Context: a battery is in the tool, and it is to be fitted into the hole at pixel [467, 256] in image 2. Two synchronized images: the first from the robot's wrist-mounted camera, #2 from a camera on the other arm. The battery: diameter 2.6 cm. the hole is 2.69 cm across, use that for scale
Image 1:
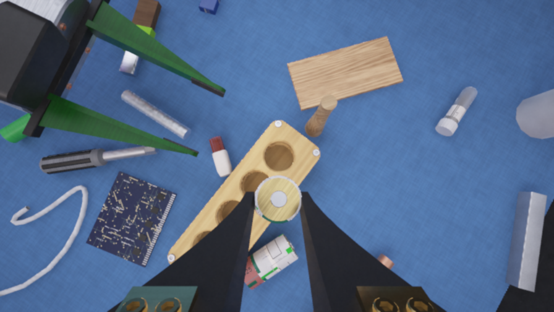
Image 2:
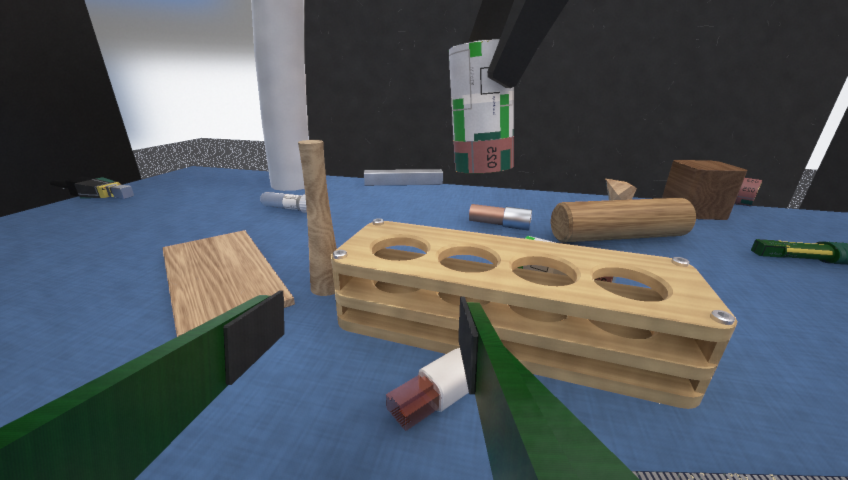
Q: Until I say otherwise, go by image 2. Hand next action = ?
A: Swing the battery's tail end 6° to the right and 4° nearer to the camera, pivoting on its tip. Shift the battery 4.0 mm to the left and 17.8 mm nearer to the camera. Then push it straight in.
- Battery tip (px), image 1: [270, 201]
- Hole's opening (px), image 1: [256, 185]
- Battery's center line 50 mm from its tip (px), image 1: [278, 199]
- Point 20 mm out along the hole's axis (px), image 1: [254, 184]
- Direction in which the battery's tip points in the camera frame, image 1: [-0.11, 0.19, 0.98]
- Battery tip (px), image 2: [483, 168]
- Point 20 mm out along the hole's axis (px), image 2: [470, 215]
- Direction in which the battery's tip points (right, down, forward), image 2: [0.09, 0.94, 0.33]
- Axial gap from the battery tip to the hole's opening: 36.2 mm
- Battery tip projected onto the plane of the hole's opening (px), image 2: [477, 241]
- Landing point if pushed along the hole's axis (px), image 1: [271, 199]
